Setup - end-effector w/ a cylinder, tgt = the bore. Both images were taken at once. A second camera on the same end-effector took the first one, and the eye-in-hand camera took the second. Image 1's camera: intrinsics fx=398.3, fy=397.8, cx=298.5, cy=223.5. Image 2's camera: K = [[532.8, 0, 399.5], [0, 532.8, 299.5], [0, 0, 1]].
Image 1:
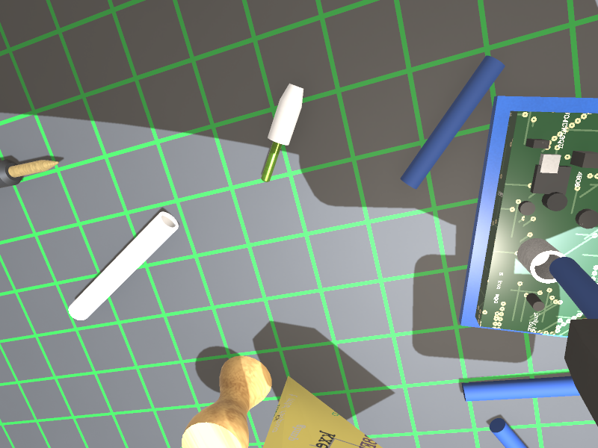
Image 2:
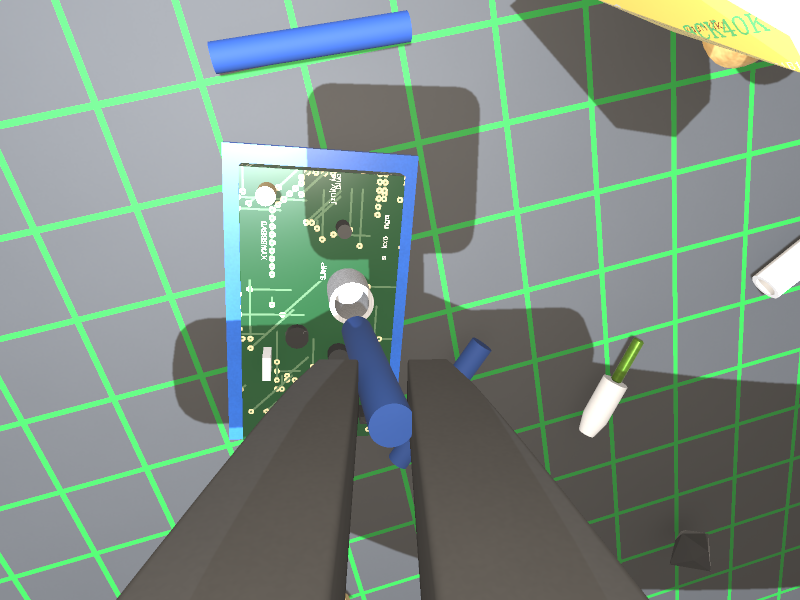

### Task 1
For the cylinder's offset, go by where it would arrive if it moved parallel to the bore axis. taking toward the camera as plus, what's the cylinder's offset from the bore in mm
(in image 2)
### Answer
-4 mm
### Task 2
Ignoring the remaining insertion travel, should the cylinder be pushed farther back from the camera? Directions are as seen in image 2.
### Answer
No.
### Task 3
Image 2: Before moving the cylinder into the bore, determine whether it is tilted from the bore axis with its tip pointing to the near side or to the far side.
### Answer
Far side
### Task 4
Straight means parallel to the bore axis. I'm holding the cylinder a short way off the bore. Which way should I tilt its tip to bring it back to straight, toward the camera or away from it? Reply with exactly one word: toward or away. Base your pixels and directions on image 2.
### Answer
toward
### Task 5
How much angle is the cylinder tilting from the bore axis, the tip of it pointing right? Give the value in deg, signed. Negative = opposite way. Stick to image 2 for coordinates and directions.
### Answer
-2
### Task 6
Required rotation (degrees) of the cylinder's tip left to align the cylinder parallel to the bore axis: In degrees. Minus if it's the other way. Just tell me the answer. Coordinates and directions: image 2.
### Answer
-2
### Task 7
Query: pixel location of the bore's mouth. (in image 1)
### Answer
[549, 267]
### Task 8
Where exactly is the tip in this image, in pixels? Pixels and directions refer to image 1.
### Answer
[562, 267]
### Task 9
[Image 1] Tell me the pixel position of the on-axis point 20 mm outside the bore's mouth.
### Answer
[576, 292]
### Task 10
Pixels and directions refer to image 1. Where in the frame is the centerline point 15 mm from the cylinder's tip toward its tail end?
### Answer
[584, 292]
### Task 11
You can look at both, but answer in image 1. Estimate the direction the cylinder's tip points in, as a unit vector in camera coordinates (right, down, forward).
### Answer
[0.18, -0.37, 0.91]
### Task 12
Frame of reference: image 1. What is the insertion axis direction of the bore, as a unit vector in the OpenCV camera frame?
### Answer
[0.18, -0.28, 0.94]
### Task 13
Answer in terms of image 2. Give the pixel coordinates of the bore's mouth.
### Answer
[351, 303]
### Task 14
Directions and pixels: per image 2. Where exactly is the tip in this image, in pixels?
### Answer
[356, 330]
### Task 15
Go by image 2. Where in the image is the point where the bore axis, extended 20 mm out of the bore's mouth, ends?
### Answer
[360, 332]
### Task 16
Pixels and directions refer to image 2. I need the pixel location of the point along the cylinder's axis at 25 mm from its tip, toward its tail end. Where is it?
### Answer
[369, 364]
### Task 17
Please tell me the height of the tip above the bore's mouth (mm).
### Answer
10
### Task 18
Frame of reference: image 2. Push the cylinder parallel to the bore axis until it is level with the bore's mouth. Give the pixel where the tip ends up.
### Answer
[353, 316]
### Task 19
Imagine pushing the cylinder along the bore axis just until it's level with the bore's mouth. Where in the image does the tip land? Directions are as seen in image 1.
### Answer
[550, 256]
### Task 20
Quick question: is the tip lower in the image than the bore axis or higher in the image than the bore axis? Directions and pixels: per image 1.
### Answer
Higher
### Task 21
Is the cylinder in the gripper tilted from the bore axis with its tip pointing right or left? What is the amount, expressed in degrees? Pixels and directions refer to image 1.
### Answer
0°
